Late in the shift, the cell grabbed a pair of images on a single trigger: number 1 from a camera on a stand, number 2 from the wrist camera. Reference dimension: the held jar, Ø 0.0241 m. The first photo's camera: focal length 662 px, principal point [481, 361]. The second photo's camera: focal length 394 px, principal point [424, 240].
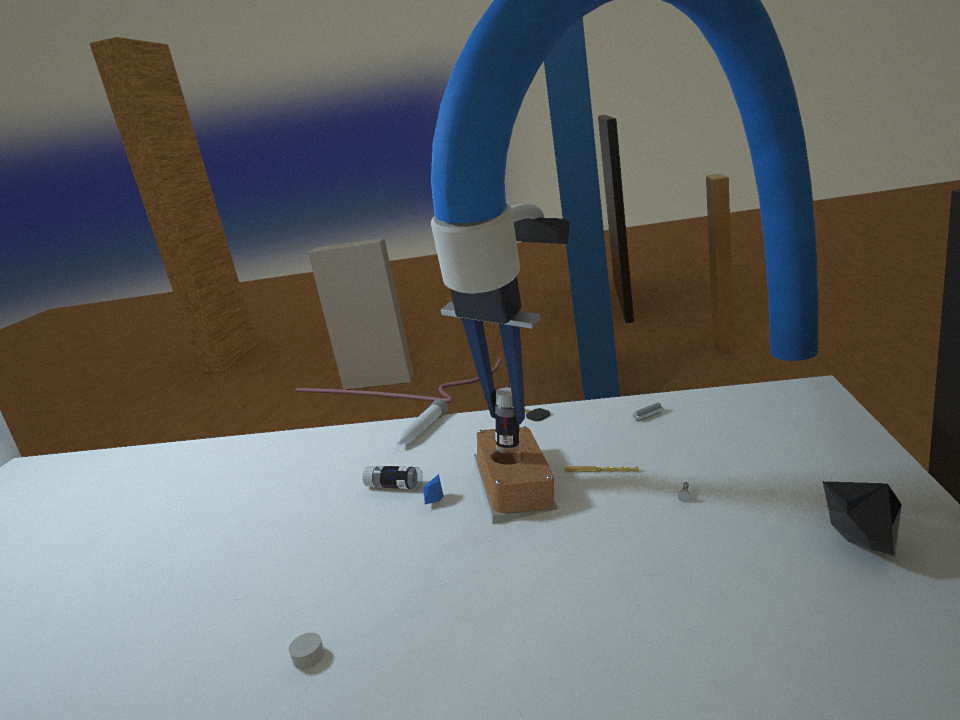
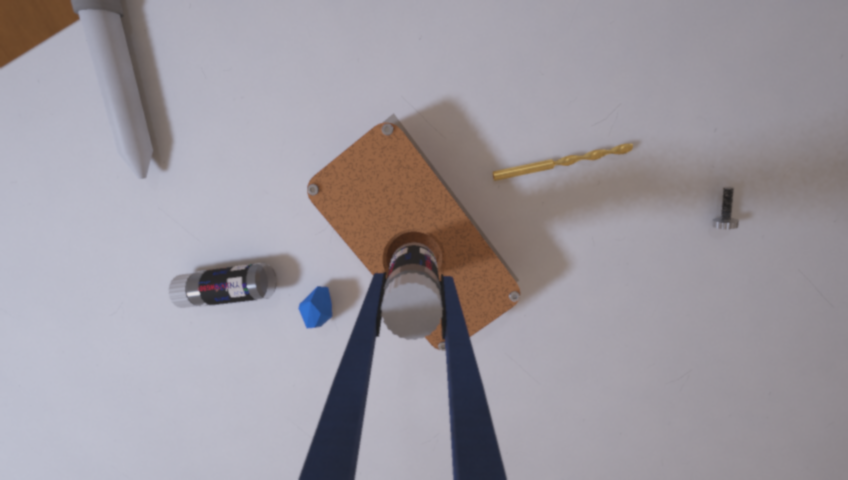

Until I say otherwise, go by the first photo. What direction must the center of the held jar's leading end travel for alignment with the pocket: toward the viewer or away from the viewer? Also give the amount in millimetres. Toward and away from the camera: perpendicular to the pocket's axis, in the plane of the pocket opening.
0.1 mm toward
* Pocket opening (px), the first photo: [507, 456]
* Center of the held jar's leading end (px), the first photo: [507, 449]
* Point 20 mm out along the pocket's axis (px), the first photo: [507, 438]
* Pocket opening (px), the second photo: [414, 259]
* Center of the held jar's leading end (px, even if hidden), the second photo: [414, 263]
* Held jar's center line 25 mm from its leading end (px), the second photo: [413, 278]
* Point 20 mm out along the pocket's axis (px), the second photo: [413, 270]
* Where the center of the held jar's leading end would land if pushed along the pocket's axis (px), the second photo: [414, 259]
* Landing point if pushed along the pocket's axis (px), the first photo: [507, 456]
